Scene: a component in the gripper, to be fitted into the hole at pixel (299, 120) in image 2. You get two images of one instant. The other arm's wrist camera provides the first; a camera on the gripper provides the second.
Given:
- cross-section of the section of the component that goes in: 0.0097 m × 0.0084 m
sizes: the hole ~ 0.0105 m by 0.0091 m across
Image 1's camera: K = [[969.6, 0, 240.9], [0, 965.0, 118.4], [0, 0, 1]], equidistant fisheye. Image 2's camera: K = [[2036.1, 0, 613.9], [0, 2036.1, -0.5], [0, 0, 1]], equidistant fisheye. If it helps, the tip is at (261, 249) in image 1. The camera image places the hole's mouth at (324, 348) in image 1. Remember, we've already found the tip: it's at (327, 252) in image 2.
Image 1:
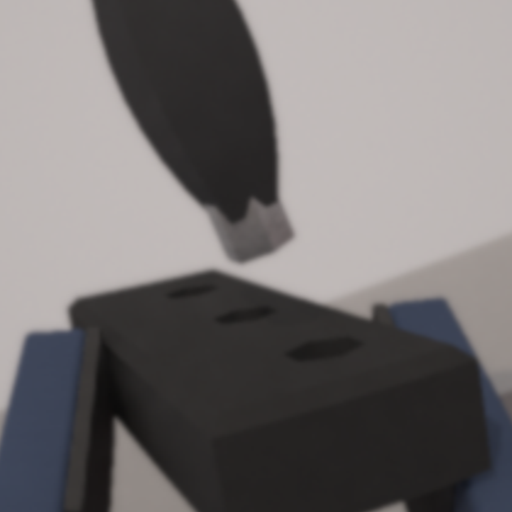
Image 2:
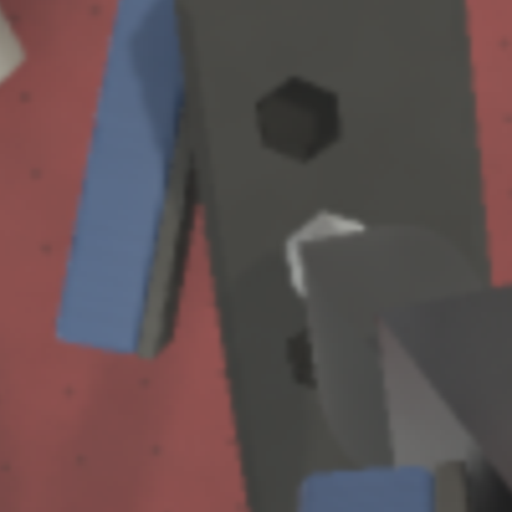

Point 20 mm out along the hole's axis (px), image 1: (297, 190)
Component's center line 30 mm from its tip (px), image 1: (171, 38)
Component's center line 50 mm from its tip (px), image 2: (470, 442)
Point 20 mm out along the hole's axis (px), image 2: (297, 181)
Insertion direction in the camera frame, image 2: [-0.14, -0.26, 0.96]
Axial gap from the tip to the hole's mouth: 12 mm
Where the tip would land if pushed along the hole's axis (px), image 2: (326, 212)
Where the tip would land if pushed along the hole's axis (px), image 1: (277, 337)

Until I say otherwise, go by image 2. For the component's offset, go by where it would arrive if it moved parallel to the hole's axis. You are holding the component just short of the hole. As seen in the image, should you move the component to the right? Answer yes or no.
No

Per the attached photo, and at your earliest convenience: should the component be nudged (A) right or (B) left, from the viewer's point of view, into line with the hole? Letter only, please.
B

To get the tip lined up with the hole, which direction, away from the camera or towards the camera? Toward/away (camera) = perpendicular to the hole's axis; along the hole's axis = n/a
Towards

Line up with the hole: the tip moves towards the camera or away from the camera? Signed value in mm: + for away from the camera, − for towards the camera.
-11

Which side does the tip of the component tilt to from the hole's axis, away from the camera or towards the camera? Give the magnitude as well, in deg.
Away, 2.5 degrees

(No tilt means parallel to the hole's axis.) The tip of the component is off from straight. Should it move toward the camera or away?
toward

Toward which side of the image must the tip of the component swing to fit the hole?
Right

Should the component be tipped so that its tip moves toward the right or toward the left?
Its tip should move toward the right.

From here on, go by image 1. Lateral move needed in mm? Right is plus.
6 mm

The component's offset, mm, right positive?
-6 mm

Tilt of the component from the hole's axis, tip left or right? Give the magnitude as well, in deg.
Right, 12.9 degrees

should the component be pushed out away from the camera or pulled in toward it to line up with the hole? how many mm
pulled in toward the camera, 10 mm

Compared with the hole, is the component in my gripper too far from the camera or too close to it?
It's too far from the camera.
